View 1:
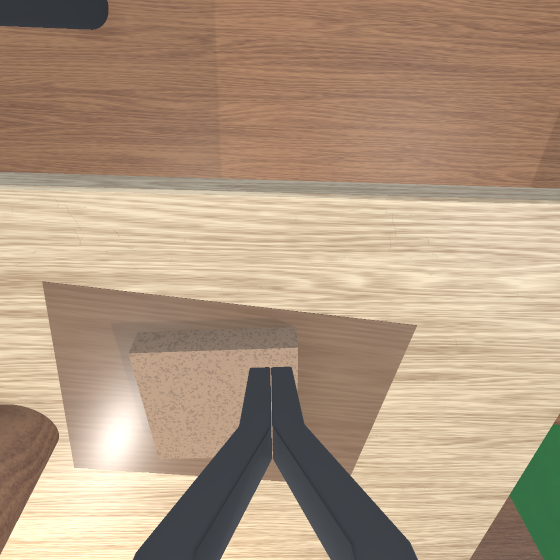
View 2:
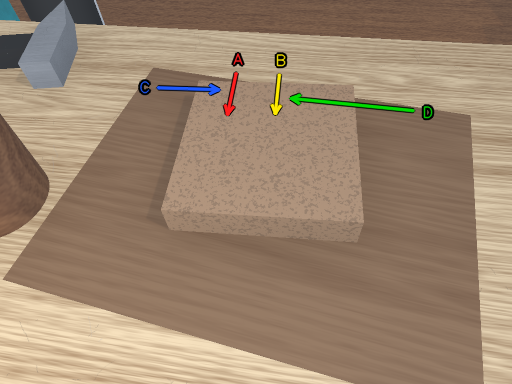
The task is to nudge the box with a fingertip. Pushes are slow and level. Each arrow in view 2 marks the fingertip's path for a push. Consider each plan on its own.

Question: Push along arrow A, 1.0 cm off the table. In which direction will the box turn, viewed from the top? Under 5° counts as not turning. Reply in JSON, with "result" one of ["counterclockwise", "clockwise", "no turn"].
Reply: {"result": "counterclockwise"}

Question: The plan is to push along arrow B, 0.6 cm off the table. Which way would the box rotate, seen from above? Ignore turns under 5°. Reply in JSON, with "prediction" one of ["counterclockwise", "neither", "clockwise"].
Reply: {"prediction": "neither"}
